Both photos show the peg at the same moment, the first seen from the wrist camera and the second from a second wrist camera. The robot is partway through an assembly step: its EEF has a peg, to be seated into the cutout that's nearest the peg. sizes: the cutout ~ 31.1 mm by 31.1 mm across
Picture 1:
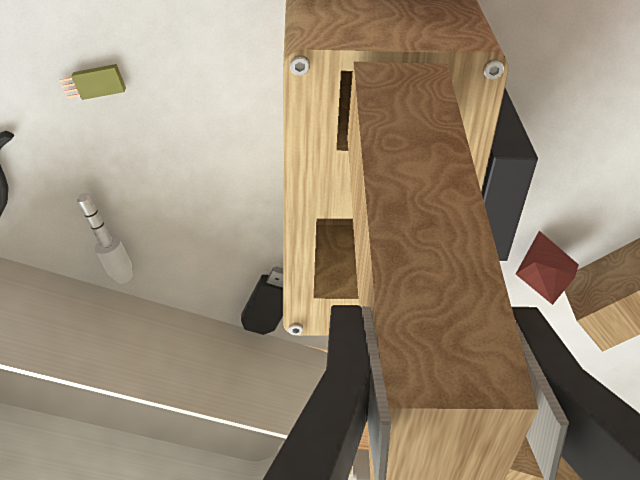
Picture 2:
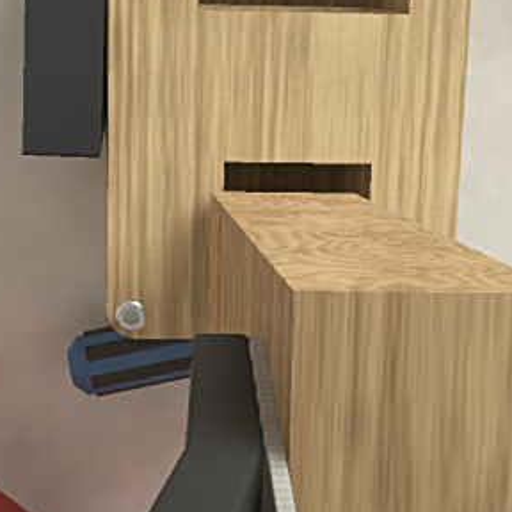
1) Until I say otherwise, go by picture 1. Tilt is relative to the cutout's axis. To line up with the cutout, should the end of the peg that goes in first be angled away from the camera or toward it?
away
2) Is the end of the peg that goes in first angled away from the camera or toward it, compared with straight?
toward
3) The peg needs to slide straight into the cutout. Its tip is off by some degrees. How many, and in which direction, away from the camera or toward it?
4.9 degrees, toward the camera.
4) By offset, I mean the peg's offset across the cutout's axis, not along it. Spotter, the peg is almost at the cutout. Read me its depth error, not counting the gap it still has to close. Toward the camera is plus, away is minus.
+4.7 mm
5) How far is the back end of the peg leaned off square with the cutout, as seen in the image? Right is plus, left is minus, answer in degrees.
-1.6°
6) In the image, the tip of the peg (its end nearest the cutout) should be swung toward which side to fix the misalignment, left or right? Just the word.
left
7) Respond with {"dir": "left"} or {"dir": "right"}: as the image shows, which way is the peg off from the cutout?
{"dir": "right"}
